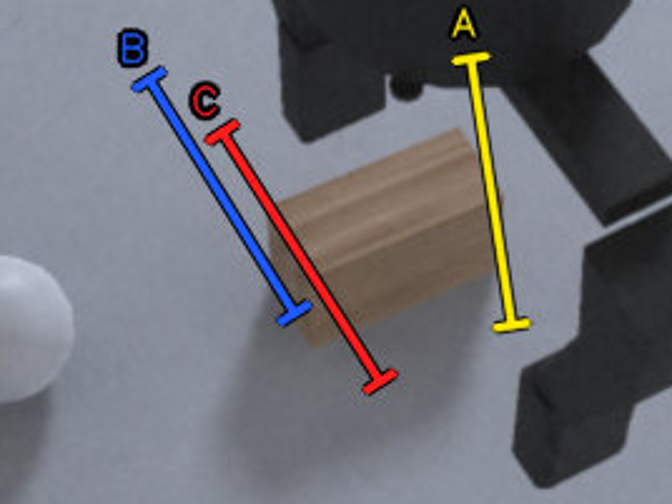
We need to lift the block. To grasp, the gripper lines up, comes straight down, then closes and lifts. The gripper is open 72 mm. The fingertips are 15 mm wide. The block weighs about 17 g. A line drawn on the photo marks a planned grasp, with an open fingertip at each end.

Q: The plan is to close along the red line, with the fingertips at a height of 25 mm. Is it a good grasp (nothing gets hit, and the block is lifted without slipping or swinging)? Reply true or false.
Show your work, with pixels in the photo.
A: Open fingertips: [222, 132] and [379, 381]
Way in: clear.
The fingers overlap it by 4 mm from their tips.
Width at the pads: 20 mm
Once gripped, the pads press on it head-on.
Weight: about 17 g
Center of mass: [385, 238], 20 mm horizontally from the middle of where it's gripped
The pads can hold that.
Answer: true
